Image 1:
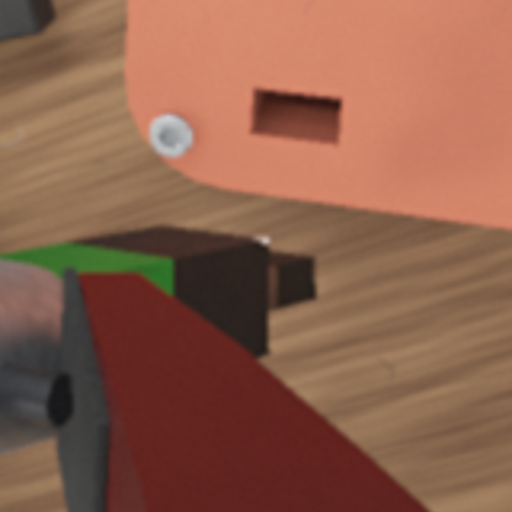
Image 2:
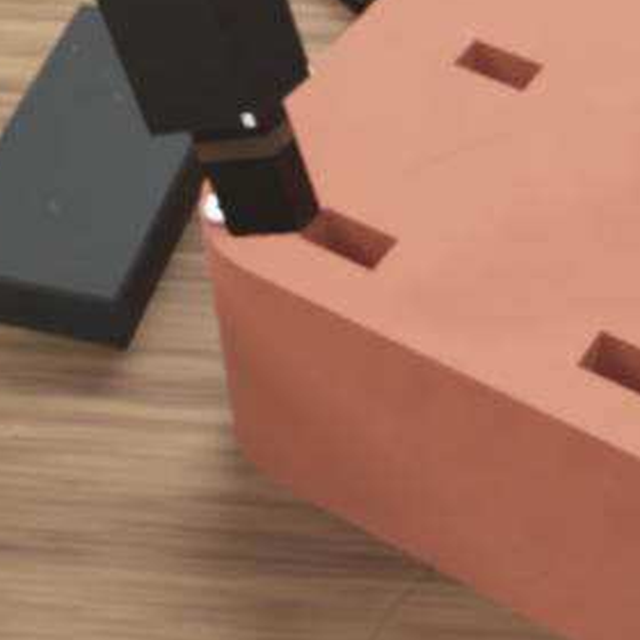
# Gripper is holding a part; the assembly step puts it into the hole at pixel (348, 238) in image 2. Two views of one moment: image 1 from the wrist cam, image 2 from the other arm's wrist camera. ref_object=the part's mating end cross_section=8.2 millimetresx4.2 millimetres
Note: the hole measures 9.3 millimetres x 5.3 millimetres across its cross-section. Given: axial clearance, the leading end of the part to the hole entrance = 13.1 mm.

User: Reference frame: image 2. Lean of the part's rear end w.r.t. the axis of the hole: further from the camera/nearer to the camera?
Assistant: Further

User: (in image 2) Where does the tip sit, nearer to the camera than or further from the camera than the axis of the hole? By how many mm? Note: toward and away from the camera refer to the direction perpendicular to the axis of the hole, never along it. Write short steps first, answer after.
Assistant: Image 2: tip at x=276, y=225, hole at x=348, y=238
Image 1: tip at x=280, y=271, hole at x=295, y=116
Let g be the gap along the axis, d the offset away from image 2's camera, and s the offset to the right in image 2
s ≈ -7.1 mm
In image 2 it looks 1.5 mm out along the axis: 0.68 g + 0.73 d + 0.02 s = 1.5
In image 1 it looks 15.4 mm out along the axis: 0.31 g - 0.65 d - 0.69 s = 15.4
Solving: g = 13.1 mm, d = -9.9 mm
Answer: Nearer, 9.9 mm

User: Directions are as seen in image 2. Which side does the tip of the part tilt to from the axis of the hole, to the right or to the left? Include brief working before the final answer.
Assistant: Tip at x=276, y=225
20 mm back along its center line: x=202, y=26
If it were straight, that would be at x=259, y=60
The difference has a component of 57.9 px to the left
At about 11.68 px/mm, that's 57.9 / 11.68 = 5.0 mm
Its rear end leans asin(5.0 / 20) = 14° that way, so its tip points to the right
Answer: Right

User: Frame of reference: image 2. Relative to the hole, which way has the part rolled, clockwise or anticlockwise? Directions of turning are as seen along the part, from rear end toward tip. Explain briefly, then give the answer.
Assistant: Across its tip, its midline runs from x=243, y=227 to x=310, y=223
Matched to the hole, that would run from x=246, y=225 to x=307, y=226
So it's rolled about 8° anticlockwise
Answer: Anticlockwise
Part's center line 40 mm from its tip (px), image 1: x=33, y=332
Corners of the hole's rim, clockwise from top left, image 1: x=252, y=87, x=342, y=98, x=339, y=145, x=250, y=134
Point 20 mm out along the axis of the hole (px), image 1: x=279, y=180
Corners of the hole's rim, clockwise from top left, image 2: x=325, y=206, x=399, y=239, x=372, y=271, x=297, y=237
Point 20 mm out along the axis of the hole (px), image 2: x=341, y=94
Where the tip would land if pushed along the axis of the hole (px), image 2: x=285, y=315
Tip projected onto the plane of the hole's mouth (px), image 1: x=291, y=224
